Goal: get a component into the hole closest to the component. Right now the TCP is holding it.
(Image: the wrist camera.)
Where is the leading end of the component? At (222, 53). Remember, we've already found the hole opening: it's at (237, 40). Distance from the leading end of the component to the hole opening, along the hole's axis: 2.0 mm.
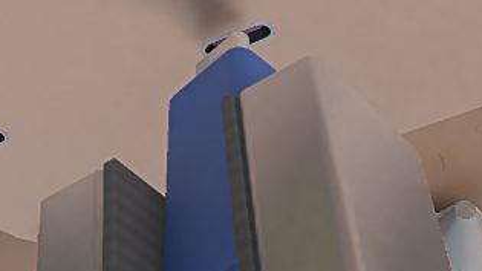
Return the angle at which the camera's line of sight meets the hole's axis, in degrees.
54

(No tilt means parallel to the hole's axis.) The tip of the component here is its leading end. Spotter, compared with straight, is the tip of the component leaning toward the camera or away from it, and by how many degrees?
Away from the camera, 19°

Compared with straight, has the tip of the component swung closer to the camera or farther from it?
farther

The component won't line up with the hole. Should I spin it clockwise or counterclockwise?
Spin it 18° clockwise.

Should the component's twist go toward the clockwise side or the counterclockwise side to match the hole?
clockwise

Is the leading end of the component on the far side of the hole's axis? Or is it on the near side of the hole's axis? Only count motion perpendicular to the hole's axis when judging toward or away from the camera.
near side

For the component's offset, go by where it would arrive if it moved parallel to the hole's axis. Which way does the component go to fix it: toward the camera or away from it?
Away from the camera, 0.8 mm.

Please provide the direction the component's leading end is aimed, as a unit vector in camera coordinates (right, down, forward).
[0.07, -0.47, 0.88]

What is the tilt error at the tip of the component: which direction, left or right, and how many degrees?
Right, 4°

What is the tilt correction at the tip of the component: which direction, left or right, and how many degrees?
Left, 4°

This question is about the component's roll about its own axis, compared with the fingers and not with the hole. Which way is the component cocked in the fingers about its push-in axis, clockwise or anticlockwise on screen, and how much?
anticlockwise, 9°

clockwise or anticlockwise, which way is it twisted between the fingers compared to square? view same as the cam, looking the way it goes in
anticlockwise

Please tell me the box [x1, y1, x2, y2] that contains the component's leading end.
[195, 30, 249, 74]

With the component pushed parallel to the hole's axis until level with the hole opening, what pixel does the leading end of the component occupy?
(220, 39)

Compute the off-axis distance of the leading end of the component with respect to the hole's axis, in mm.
2.3
